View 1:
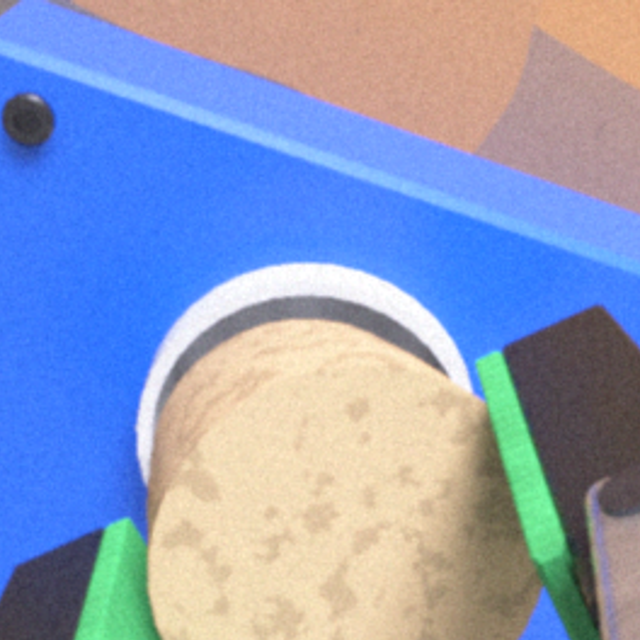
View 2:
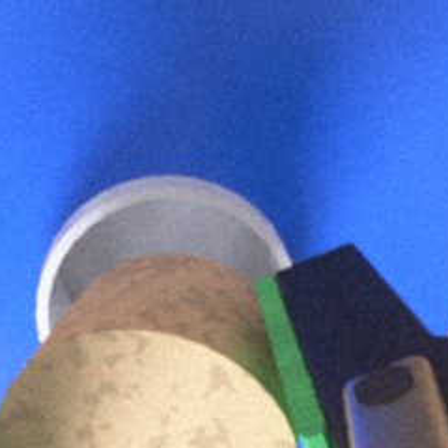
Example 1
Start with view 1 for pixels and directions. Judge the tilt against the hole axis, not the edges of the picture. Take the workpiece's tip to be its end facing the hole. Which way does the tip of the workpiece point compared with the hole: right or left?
Left

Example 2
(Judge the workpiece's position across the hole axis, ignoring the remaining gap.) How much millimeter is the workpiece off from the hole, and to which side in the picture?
0.8 mm to the left

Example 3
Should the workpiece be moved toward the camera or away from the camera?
away from the camera

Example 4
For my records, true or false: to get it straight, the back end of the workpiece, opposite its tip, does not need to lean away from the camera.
False

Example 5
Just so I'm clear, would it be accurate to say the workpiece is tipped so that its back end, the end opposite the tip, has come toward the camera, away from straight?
Yes

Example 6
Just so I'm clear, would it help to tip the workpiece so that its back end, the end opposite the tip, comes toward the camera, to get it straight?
No
